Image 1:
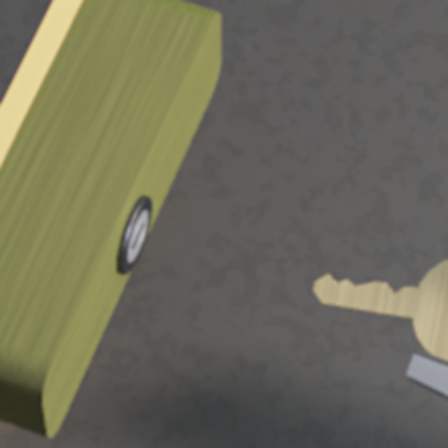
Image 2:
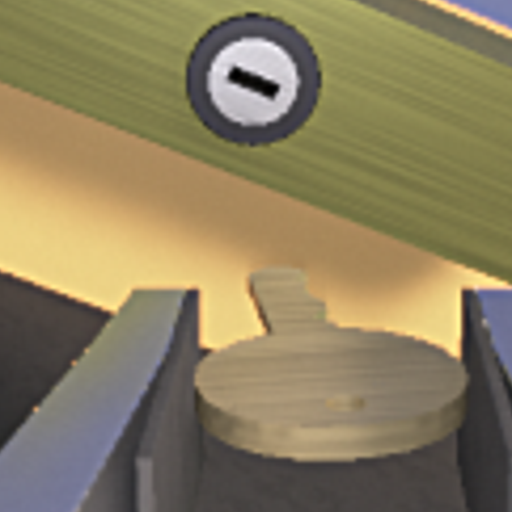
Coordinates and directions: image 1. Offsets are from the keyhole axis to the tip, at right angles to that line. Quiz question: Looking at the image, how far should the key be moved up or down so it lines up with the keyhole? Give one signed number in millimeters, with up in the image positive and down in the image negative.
-2 mm
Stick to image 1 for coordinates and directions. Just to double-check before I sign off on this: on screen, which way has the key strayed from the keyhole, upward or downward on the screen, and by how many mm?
Upward, 2 mm
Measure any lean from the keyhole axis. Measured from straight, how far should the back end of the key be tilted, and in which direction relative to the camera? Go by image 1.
4°, away from the camera
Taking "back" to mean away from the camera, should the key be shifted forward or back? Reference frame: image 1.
forward
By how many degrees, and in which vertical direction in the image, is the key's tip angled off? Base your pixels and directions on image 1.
9° down
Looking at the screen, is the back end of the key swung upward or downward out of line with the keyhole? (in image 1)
upward
